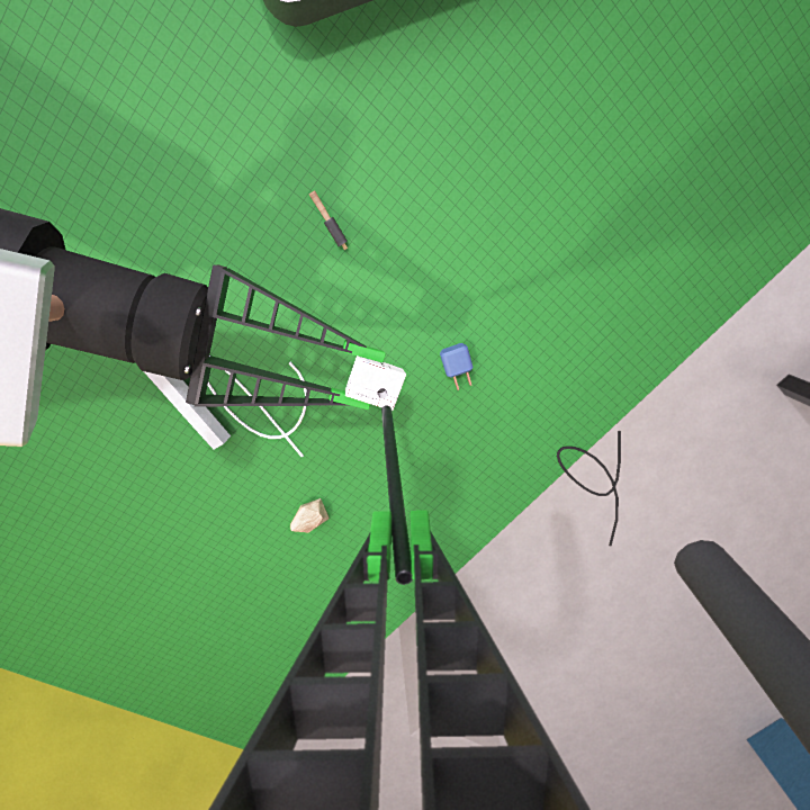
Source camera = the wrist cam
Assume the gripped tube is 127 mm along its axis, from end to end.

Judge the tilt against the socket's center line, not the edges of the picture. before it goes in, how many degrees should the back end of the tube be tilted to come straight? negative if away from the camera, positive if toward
+7°
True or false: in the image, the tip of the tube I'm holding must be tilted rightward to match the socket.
False
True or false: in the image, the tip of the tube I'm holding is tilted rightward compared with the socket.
True
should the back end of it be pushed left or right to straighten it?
right
